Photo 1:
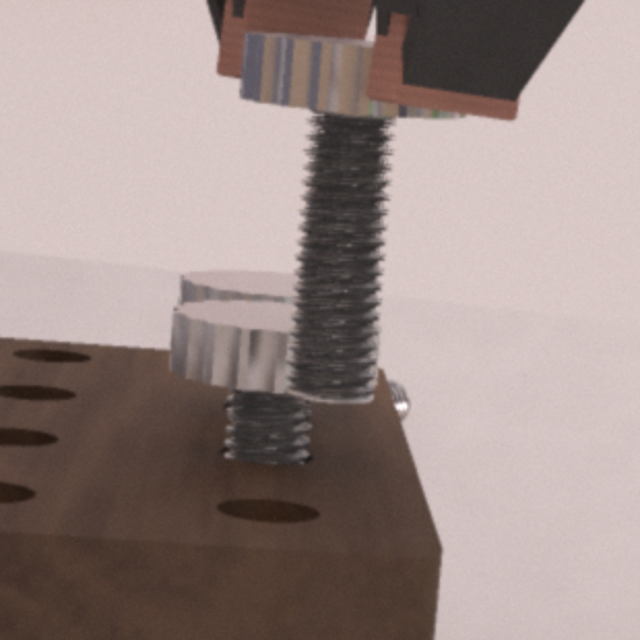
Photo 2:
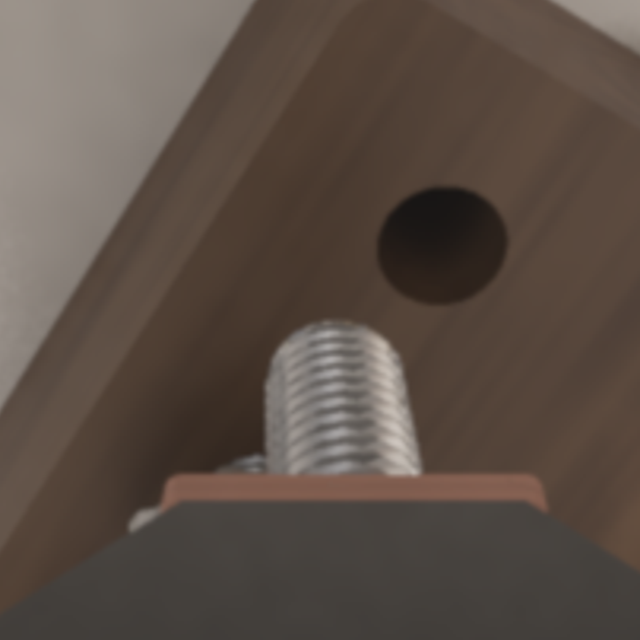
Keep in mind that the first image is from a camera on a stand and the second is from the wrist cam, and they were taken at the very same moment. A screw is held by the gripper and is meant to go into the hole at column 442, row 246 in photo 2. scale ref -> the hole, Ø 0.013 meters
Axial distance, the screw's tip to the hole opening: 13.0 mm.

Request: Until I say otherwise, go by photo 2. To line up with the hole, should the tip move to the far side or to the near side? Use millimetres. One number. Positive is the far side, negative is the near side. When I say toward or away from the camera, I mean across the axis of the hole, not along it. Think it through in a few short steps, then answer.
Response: Photo 2: tip at [334, 376], hole at [442, 246]
Photo 1: tip at [328, 397], hole at [268, 510]
Let g be the gap along the axis, d the offset away from photo 2's camera, and s the offset to the right in photo 2
s ≈ -12.2 mm
In photo 2 it looks 7.9 mm out along the axis: 0.49 g + 0.87 d + 0.09 s = 7.9
In photo 1 it looks 15.0 mm out along the axis: 0.98 g + 0.16 d - 0.15 s = 15.0
Solving: g = 12.9 mm, d = 3.1 mm
Final answer: -3.1
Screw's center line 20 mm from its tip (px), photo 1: [341, 242]
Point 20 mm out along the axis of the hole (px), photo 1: [281, 352]
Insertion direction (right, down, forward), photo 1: [-0.09, 0.99, 0.12]
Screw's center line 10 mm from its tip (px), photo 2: [341, 448]
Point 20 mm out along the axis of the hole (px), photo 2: [478, 362]
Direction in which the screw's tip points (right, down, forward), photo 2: [-0.08, -0.30, 0.95]
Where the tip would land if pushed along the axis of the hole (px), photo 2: [326, 299]
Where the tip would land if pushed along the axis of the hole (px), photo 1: [320, 496]

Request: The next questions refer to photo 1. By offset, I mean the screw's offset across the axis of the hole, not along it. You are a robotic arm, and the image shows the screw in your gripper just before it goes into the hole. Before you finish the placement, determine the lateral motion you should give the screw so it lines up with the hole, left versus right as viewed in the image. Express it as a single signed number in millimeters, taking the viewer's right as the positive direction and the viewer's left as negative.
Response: -6.4 mm

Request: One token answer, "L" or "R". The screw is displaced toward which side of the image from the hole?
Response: R
